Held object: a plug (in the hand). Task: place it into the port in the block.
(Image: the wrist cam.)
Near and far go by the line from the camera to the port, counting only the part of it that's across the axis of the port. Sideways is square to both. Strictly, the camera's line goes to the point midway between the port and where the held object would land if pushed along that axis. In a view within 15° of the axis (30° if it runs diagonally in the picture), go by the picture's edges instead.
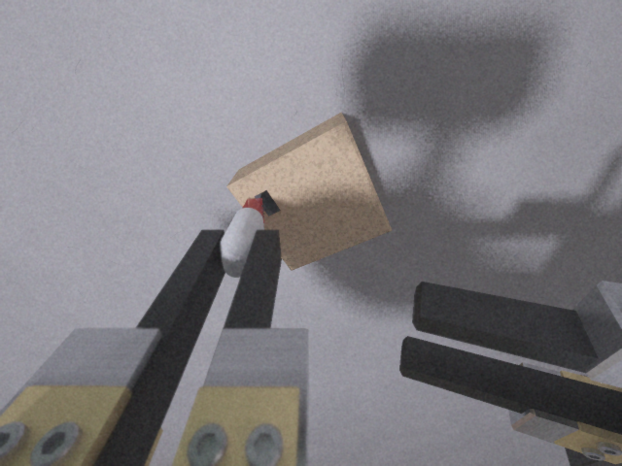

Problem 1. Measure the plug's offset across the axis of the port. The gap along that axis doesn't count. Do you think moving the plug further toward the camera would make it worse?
No
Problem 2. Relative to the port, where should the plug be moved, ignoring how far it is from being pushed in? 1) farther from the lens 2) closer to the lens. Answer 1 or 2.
2
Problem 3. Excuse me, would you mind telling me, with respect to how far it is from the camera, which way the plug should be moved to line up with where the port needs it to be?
Nearer the camera
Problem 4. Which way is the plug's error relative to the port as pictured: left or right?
Left
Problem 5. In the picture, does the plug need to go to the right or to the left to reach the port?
It needs to go to the right.
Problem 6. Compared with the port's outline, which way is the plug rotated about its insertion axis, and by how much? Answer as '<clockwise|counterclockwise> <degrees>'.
clockwise 27
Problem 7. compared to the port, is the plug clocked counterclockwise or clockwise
clockwise
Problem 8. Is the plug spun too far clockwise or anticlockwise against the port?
clockwise
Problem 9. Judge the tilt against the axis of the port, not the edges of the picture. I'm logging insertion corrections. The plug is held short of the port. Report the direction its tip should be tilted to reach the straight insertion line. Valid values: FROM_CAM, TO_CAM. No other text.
TO_CAM
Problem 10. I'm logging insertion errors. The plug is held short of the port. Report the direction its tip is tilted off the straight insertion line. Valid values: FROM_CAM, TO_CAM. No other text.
FROM_CAM
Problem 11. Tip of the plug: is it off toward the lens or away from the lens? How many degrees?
Away from the lens, 4°
